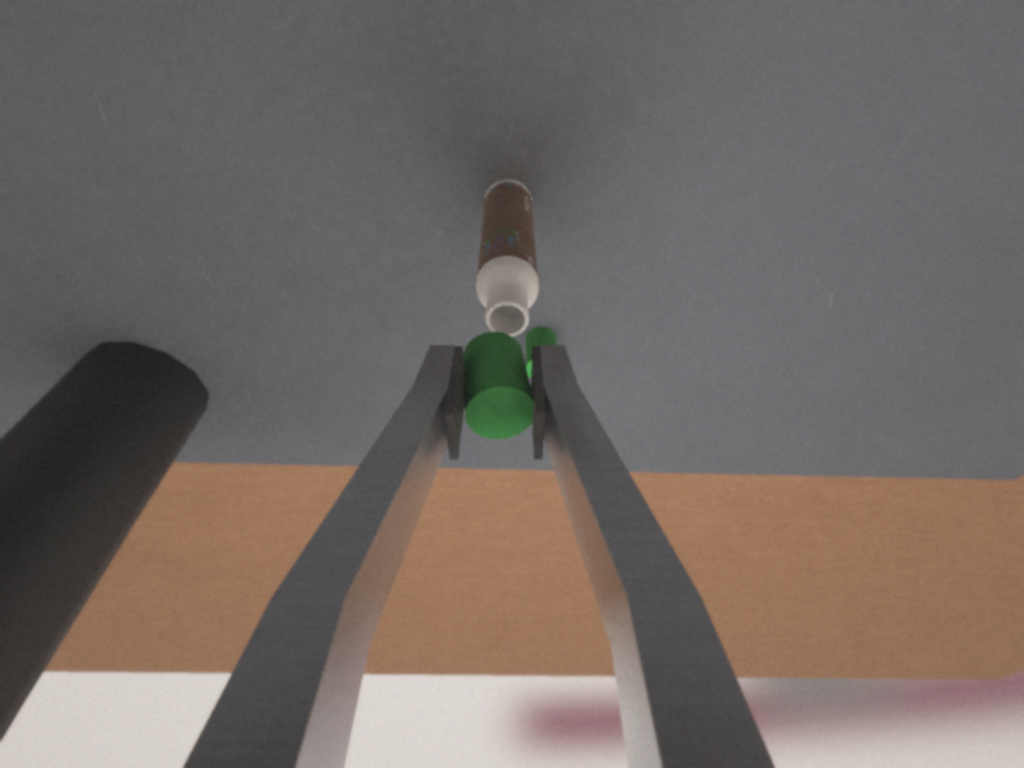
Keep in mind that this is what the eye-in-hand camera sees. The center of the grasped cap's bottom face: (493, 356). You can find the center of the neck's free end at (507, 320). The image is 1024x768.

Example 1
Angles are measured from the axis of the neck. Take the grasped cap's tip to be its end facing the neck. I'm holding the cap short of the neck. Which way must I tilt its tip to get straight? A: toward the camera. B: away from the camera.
A
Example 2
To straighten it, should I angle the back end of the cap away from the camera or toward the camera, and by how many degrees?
Away from the camera, 6 degrees
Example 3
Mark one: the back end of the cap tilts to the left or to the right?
right
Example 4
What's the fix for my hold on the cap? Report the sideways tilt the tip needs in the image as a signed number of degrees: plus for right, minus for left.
6°
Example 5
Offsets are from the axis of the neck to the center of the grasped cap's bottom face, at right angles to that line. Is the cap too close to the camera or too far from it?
Too far
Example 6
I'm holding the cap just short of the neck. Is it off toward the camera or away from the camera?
It's off away from the camera.
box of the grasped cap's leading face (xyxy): [462, 331, 522, 380]
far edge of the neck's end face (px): (506, 337)
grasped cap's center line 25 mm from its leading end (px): (500, 412)
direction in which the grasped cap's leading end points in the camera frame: [-0.11, -0.62, 0.78]
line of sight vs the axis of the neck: 36°
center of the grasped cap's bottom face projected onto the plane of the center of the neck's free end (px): (494, 329)
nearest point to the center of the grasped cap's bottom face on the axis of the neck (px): (506, 347)
